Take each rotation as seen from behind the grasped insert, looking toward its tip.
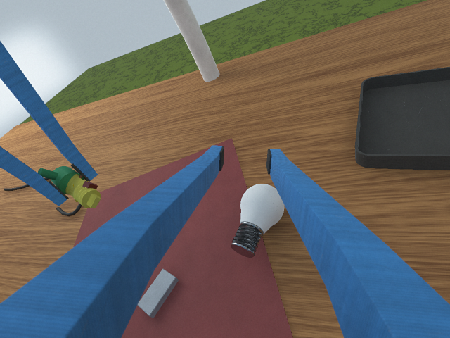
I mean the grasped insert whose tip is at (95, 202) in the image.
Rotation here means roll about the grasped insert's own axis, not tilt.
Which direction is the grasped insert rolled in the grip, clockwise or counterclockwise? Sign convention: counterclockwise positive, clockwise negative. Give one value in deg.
-27
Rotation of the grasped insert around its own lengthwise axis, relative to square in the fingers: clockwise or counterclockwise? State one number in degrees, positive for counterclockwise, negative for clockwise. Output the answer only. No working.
-27
